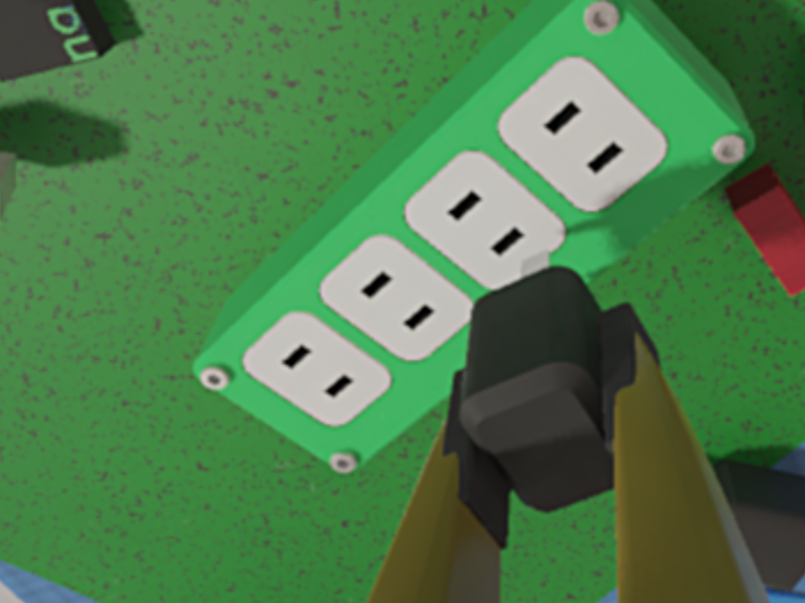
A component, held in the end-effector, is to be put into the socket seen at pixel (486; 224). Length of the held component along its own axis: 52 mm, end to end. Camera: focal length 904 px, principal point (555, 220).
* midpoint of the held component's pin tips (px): (550, 278)
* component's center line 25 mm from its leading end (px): (551, 352)
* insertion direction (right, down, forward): [-0.02, -0.51, 0.86]
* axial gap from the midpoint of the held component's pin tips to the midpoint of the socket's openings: 8.7 mm
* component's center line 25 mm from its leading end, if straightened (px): (551, 352)
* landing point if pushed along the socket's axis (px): (549, 256)
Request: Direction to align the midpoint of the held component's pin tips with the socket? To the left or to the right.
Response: left
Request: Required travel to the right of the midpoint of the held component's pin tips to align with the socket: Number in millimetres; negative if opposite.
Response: -14.2
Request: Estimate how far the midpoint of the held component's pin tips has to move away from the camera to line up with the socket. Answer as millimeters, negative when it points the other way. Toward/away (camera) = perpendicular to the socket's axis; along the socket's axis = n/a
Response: -7.8
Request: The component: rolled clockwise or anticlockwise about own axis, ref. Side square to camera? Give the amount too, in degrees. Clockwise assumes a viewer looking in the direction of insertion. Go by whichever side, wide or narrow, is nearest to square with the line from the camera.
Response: 26.4° anticlockwise
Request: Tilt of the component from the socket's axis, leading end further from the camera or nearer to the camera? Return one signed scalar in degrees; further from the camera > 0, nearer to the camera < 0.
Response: 0.0
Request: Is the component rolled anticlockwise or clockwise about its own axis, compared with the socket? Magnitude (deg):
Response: 17.0° clockwise
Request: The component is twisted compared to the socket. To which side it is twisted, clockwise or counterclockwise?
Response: Clockwise
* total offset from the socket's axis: 16.2 mm
